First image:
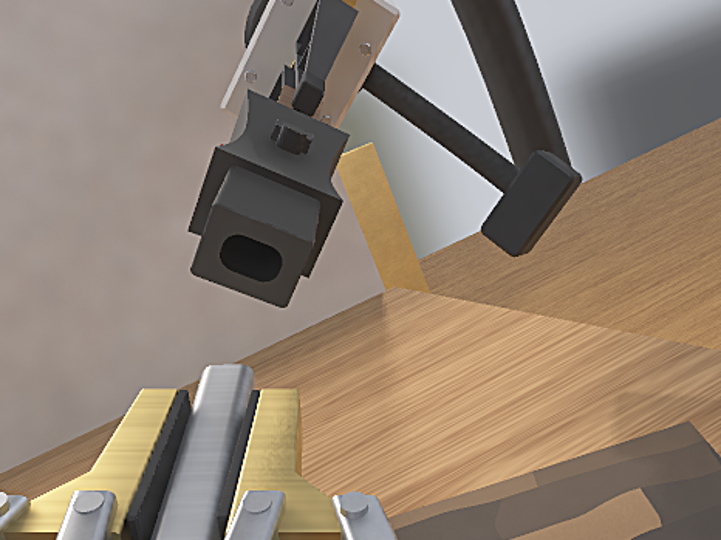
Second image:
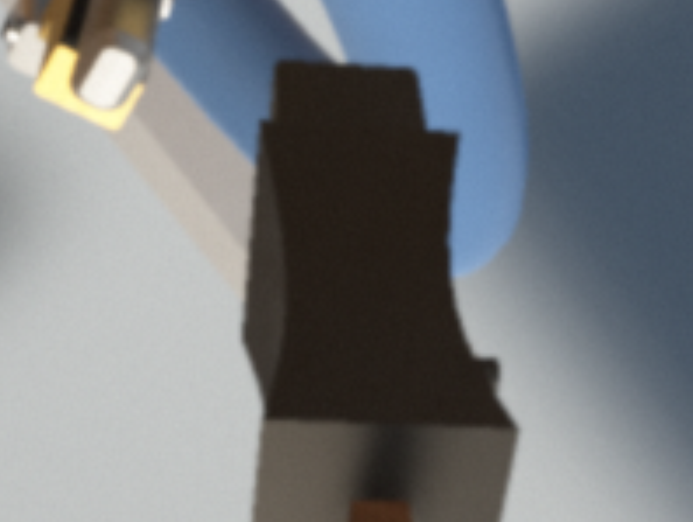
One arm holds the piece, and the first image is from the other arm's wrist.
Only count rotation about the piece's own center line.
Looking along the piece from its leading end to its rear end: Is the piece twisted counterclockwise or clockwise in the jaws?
Counterclockwise
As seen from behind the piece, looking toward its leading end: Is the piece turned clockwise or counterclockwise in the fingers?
Clockwise
